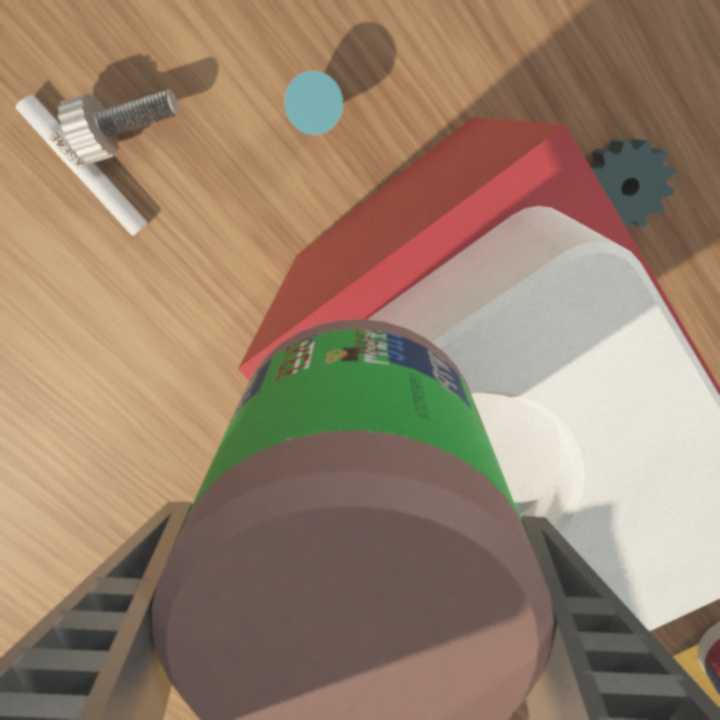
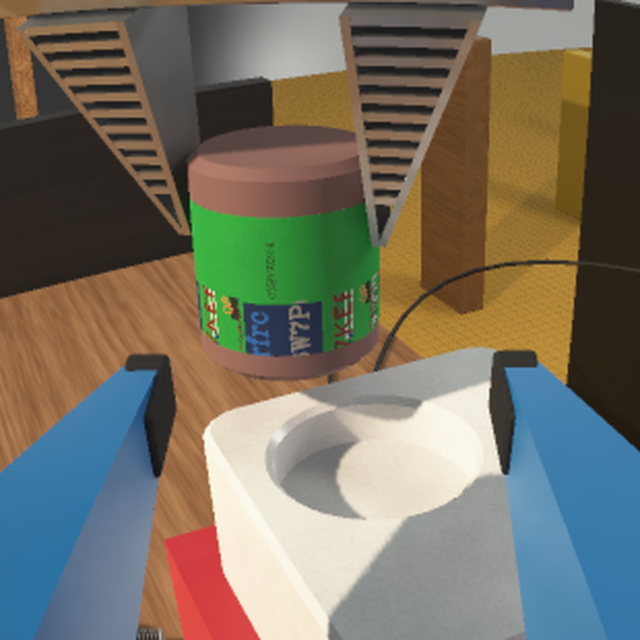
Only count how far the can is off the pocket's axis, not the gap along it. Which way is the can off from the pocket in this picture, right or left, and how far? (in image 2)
Left, 16.2 mm
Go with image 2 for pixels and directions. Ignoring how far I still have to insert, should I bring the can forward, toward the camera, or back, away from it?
I should bring it forward.
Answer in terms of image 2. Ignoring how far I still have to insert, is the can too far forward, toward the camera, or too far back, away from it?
It's too far back.
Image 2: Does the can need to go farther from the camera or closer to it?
Closer to the camera, by 26.0 mm.
